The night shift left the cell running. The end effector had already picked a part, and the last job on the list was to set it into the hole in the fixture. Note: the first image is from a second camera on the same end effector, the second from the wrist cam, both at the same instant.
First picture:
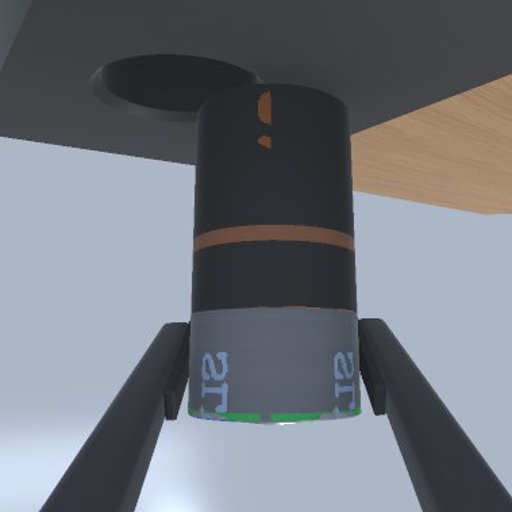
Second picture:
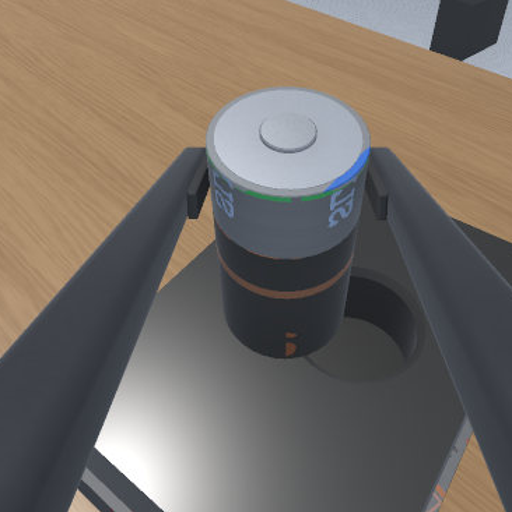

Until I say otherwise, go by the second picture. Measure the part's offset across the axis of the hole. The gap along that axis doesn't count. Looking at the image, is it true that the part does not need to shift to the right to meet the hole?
No
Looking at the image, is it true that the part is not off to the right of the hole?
Yes
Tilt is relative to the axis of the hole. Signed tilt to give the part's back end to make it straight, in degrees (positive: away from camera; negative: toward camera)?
+5°
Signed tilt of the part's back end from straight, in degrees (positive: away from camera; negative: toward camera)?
-5°
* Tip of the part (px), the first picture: x=273, y=119
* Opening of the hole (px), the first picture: x=181, y=93
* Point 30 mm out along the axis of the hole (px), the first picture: x=179, y=232
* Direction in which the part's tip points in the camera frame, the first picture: [0.00, -0.97, 0.23]
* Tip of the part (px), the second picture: x=283, y=301
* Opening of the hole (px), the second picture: x=355, y=319
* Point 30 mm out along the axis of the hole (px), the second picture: x=366, y=244
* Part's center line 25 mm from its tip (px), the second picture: x=285, y=245
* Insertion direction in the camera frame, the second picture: [0.01, 0.81, 0.59]
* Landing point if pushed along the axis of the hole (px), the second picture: x=283, y=313
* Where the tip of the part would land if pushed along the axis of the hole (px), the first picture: x=273, y=95
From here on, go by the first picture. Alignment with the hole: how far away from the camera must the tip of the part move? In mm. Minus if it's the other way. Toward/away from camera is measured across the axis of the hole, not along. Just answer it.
0.0
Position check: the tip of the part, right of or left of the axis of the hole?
Right
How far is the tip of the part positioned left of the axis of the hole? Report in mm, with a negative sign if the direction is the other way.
-19.9
